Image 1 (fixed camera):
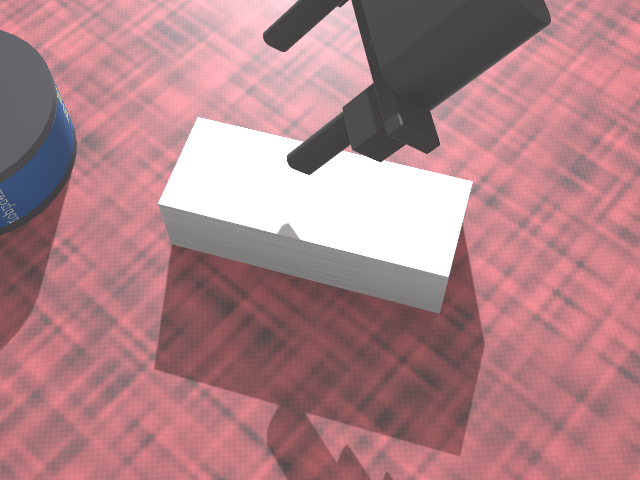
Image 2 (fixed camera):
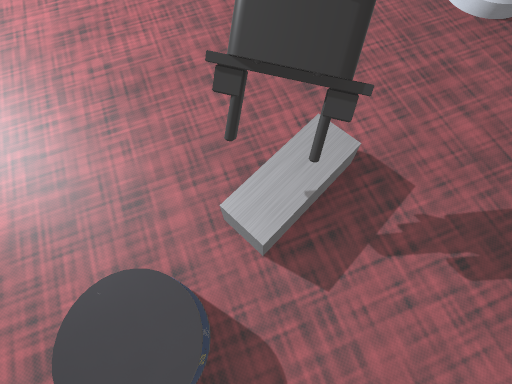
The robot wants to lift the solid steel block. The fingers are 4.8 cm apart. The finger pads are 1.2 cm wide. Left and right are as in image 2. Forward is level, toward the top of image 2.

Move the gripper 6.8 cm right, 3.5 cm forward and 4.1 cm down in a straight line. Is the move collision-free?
No.
